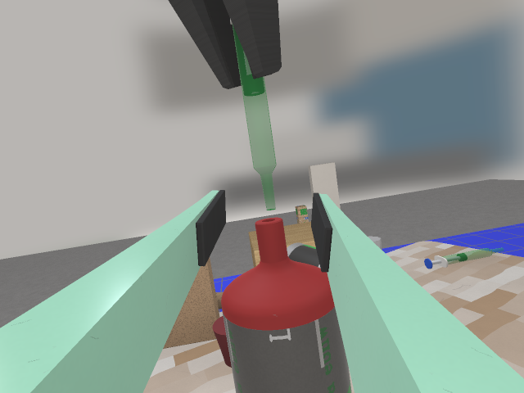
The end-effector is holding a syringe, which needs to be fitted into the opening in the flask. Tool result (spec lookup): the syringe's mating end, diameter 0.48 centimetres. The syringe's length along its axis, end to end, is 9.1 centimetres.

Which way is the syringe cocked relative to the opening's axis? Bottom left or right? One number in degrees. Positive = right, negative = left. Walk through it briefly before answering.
Bottom at [271, 209]
50 mm back along its center line: [253, 86]
If it were straight, that would be at [253, 86]
The difference has a component of 0.1 px right
At about 2.52 px/mm, that's 0.1 / 2.52 = 0.0 mm
Its top leans asin(0.0 / 50) = 0° that way
Answer: 0

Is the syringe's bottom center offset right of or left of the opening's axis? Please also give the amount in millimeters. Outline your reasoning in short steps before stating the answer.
Bottom at [271, 209], opening at [268, 220]
Gap along the axis ≈ 3.8 mm
Pushed straight in, it lands at [272, 218]
Its miss has a component of 4.2 px right
Scale that way ≈ 2.44 px/mm
Offset = 4.2 / 2.44 = 1.7 mm
Answer: right, 1.7 mm

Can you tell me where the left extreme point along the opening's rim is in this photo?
[261, 221]

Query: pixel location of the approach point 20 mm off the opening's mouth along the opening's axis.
[261, 171]

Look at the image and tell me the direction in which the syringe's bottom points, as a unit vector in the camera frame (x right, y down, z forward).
[0.14, 0.98, 0.10]

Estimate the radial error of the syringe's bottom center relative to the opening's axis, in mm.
3.5 mm
